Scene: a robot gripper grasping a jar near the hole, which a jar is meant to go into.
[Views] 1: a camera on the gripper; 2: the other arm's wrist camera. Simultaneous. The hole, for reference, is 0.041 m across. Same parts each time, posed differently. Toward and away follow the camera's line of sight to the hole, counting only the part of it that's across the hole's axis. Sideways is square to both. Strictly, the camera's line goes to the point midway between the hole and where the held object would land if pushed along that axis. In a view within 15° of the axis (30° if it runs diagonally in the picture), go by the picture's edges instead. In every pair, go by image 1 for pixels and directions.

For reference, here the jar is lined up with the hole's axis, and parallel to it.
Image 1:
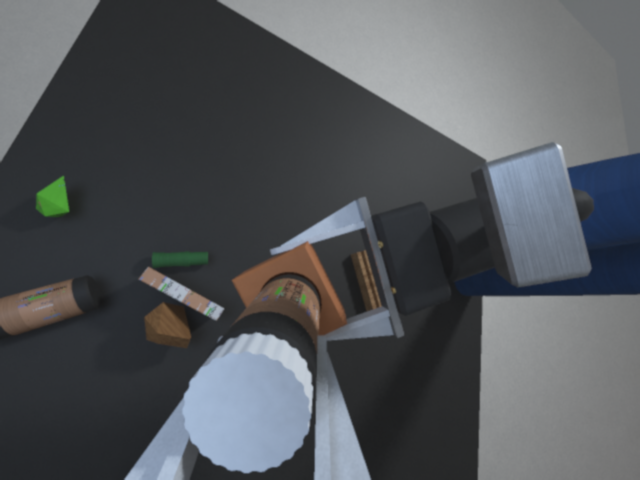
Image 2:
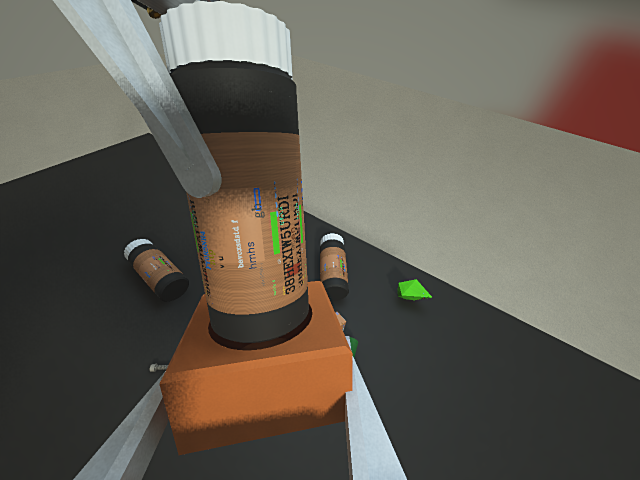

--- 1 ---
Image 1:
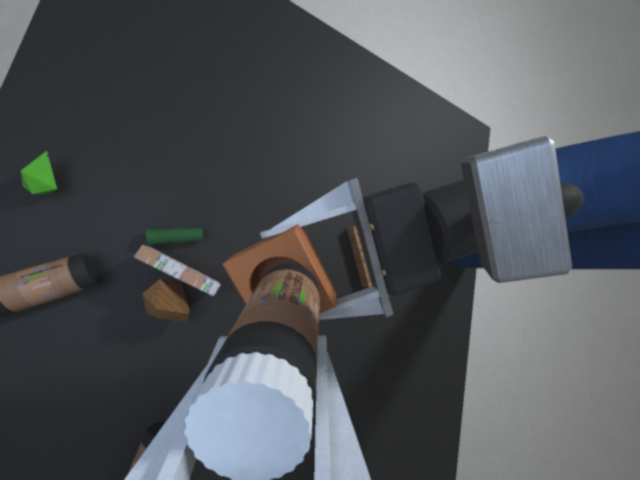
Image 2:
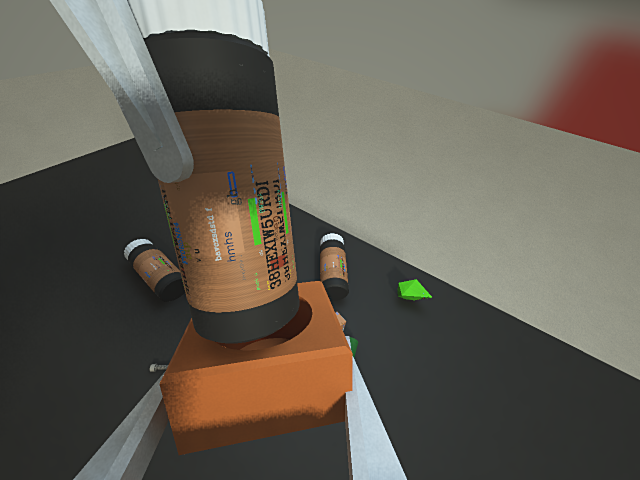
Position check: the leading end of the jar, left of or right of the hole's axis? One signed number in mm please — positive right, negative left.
6.6
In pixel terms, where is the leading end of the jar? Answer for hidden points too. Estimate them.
[289, 291]
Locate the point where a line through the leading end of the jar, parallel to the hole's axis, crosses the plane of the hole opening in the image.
[290, 288]
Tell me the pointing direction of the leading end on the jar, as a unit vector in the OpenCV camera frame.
[0.01, -0.24, 0.97]
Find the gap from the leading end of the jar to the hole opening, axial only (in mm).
4.8 mm
